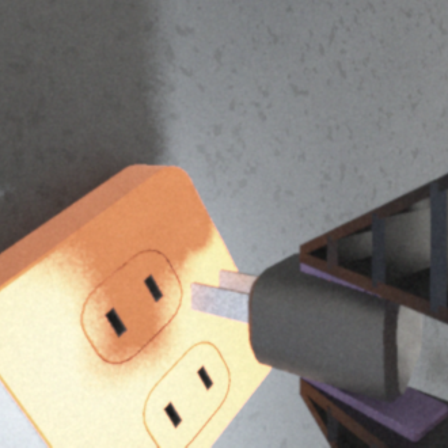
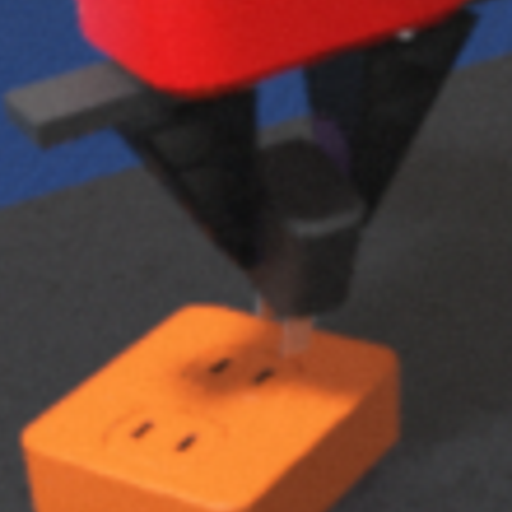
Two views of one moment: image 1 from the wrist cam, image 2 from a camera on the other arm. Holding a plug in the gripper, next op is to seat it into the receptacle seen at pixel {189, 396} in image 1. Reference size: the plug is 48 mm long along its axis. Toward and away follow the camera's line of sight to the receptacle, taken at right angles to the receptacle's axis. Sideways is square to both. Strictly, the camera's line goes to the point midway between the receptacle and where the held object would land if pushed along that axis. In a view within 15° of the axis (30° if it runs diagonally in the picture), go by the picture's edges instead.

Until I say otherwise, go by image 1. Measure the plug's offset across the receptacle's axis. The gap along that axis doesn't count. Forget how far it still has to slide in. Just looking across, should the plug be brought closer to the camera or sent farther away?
farther away

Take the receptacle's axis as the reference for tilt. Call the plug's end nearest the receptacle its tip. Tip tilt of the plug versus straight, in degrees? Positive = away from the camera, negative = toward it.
-17°

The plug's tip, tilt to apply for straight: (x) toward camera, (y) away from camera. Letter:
y

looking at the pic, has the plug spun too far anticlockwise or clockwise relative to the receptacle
clockwise

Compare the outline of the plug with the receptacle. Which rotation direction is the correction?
Counterclockwise

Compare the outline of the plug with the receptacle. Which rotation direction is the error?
Clockwise

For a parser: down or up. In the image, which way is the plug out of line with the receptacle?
up

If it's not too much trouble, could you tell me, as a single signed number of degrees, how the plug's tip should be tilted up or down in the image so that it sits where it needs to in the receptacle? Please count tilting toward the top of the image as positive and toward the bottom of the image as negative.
+11°
